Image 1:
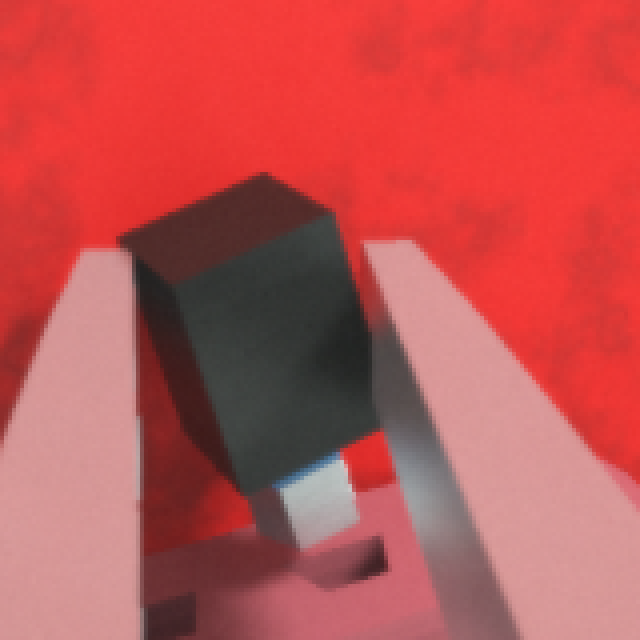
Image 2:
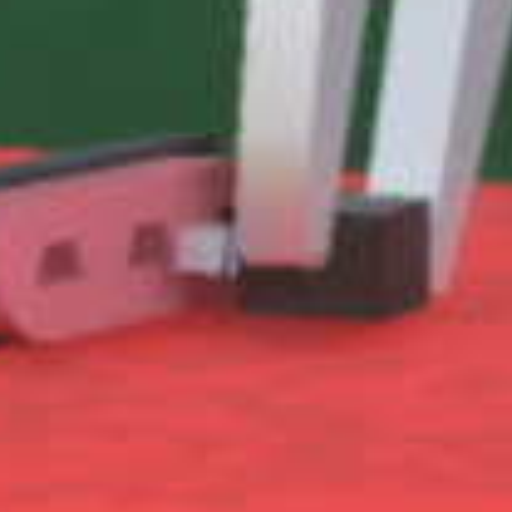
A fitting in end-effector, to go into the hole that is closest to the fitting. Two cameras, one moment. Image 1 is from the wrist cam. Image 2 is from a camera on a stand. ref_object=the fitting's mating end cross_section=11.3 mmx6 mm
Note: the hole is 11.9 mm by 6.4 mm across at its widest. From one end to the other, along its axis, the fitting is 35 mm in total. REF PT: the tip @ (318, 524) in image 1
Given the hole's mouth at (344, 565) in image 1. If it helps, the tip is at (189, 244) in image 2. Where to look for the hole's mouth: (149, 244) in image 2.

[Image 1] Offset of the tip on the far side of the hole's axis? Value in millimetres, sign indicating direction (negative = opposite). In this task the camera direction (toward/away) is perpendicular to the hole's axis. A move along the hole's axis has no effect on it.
-0.8
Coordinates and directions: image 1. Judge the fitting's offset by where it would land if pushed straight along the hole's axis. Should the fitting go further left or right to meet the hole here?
right
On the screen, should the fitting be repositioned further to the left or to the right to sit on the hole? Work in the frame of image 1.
It should be repositioned further to the right.
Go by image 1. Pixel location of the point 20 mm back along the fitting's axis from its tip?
(264, 357)
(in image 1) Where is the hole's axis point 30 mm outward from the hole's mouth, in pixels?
(325, 303)
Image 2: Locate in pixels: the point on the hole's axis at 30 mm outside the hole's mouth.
(313, 250)
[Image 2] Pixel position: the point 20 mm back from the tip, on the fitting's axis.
(312, 253)
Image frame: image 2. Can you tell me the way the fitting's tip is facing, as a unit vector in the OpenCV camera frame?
[-0.77, -0.08, 0.63]
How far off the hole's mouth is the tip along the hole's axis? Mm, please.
5.5 mm
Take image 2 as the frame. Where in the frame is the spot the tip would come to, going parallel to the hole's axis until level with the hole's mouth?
(160, 243)
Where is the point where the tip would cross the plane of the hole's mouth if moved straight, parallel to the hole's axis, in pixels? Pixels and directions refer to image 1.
(321, 570)
